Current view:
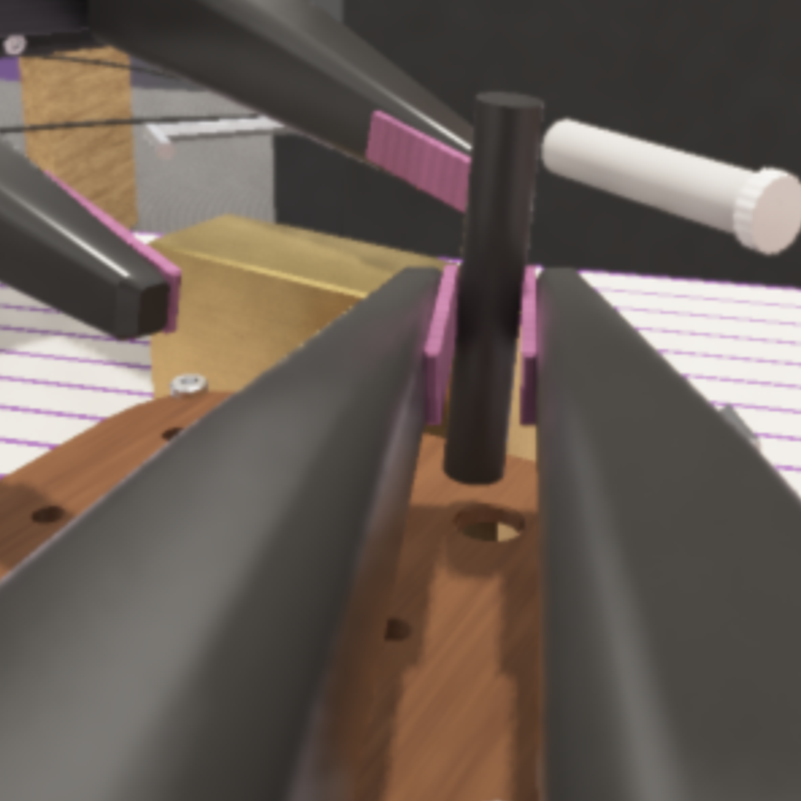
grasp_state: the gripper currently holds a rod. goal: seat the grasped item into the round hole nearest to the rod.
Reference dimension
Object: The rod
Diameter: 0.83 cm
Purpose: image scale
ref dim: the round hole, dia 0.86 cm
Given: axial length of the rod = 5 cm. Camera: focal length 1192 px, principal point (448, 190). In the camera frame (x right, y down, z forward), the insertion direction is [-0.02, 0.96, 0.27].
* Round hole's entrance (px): (489, 521)
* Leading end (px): (473, 470)
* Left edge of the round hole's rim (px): (457, 520)
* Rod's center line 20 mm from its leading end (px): (487, 329)
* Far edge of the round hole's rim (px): (489, 504)
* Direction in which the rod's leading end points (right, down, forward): [-0.08, 0.96, 0.27]
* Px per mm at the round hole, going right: 7.6
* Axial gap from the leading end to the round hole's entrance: 6.1 mm
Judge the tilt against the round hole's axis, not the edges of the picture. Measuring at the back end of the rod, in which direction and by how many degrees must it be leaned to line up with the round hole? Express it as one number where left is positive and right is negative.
+4°
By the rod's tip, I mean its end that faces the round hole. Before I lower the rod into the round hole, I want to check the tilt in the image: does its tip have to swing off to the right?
Yes
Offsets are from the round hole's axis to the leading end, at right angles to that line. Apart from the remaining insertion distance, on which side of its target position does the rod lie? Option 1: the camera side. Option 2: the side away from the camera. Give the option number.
2
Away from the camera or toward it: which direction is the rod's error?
Away from the camera.
